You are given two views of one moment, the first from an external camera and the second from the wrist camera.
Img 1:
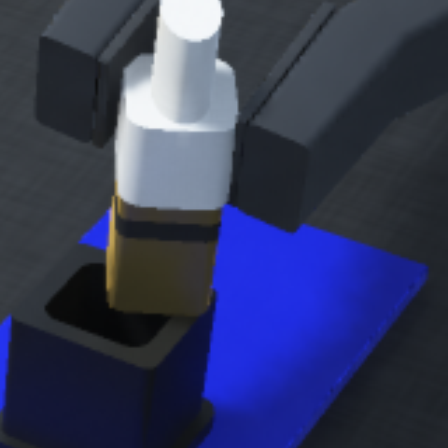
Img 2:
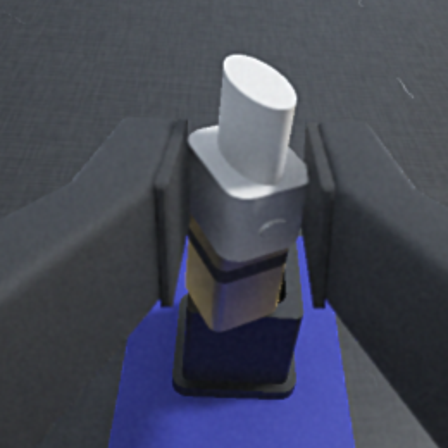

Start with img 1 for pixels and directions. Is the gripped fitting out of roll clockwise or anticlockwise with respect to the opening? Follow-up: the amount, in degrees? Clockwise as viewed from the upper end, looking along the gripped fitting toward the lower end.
28 degrees anticlockwise
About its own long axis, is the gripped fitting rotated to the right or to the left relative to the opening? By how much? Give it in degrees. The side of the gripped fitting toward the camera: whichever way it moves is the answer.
28 degrees right
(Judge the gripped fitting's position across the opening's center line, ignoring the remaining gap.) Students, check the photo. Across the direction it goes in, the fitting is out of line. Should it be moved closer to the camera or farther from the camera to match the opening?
Closer
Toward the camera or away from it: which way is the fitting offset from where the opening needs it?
Away
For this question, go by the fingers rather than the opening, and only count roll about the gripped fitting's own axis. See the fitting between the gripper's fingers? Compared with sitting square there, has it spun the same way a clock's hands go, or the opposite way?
It has spun the opposite way to a clock's hands, by 29°.
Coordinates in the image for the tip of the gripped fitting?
(156, 285)
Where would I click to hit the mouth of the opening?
(114, 304)
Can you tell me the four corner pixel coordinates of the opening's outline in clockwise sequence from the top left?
(88, 258), (191, 294), (141, 352), (37, 313)
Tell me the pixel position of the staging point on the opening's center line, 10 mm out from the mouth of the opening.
(120, 249)
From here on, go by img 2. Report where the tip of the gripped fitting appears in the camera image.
(230, 297)
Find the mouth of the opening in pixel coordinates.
(245, 272)
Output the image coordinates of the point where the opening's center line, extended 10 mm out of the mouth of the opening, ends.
(251, 237)
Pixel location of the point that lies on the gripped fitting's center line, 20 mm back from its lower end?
(240, 221)
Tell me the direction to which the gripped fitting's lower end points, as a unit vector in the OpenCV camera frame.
[-0.13, 0.78, 0.61]
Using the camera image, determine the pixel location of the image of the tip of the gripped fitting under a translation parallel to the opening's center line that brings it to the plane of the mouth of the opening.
(230, 298)
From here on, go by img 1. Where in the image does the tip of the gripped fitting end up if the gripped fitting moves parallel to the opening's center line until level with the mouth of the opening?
(156, 286)
